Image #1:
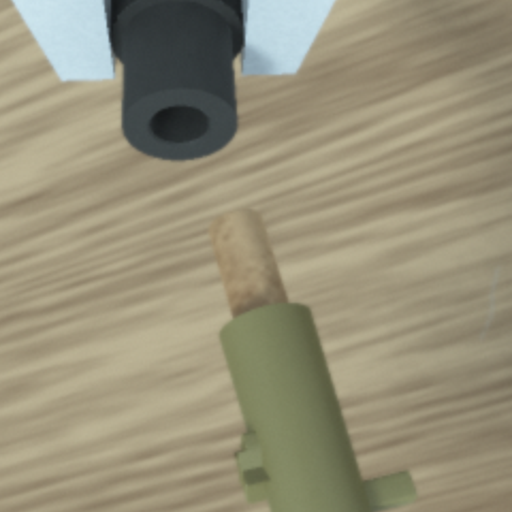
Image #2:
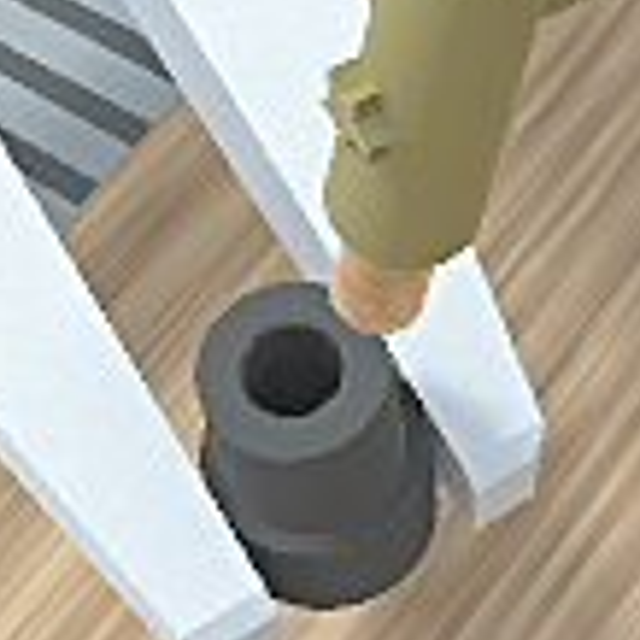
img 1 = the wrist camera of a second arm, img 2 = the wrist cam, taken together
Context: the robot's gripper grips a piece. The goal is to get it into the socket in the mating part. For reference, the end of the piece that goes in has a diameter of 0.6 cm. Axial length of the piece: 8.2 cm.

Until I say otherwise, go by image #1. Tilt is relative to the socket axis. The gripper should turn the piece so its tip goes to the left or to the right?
So the tip goes to the right.
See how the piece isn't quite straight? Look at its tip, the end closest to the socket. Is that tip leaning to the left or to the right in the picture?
Left
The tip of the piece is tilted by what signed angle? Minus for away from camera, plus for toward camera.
+5°
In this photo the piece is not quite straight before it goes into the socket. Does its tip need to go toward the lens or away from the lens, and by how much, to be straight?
Away from the lens, 5°
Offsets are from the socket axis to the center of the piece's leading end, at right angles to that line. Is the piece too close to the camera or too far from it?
Too far
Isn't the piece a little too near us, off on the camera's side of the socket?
No
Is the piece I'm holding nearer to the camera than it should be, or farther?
It's farther than it should be.
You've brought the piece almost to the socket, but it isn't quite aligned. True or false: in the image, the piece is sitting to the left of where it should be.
False
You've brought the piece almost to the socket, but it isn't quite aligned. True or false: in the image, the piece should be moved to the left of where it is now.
True
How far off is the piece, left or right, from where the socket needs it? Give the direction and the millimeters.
5.5 mm right
